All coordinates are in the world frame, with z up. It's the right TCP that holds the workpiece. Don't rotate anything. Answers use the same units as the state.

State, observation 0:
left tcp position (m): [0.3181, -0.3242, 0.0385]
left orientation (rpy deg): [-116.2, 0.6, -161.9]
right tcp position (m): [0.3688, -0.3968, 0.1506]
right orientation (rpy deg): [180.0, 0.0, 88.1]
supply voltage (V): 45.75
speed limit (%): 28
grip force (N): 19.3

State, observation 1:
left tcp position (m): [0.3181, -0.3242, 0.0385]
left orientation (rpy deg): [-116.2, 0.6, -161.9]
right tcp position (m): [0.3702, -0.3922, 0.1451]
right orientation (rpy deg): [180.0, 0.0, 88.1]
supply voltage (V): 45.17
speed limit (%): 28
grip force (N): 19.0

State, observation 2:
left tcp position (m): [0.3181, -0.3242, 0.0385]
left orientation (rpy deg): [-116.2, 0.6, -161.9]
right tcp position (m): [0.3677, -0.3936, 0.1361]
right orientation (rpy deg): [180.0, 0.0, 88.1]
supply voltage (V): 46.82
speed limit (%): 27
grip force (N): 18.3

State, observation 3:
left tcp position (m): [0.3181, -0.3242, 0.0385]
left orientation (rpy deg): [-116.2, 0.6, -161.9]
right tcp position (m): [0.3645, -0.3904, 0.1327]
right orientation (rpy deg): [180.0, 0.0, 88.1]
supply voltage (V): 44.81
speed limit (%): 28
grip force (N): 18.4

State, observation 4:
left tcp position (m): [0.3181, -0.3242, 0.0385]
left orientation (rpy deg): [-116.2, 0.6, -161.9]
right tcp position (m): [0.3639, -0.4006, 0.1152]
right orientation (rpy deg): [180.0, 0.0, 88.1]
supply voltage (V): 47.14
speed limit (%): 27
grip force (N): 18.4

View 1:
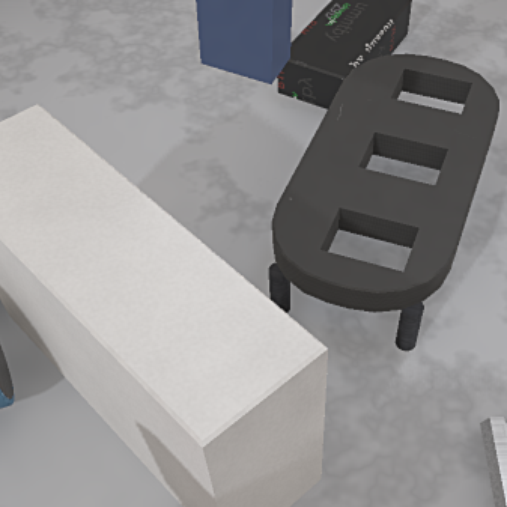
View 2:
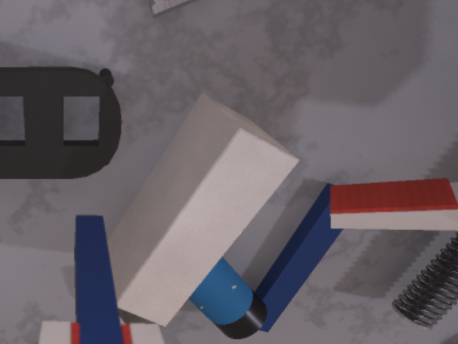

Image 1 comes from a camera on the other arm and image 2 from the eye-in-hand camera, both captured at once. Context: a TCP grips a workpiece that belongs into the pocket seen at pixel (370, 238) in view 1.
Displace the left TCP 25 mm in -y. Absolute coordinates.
[0.3181, -0.3492, 0.0385]
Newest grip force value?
18.4 N
